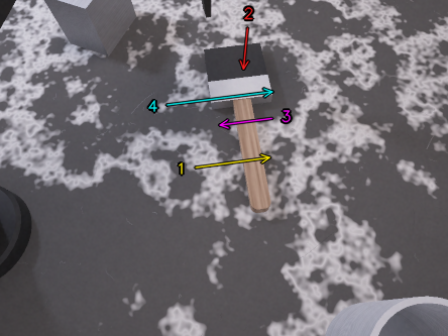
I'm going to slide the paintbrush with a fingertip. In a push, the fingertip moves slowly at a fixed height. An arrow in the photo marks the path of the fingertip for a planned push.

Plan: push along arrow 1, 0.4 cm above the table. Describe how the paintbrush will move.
It slides, and turns counterclockwise by about 15° (seen from above).
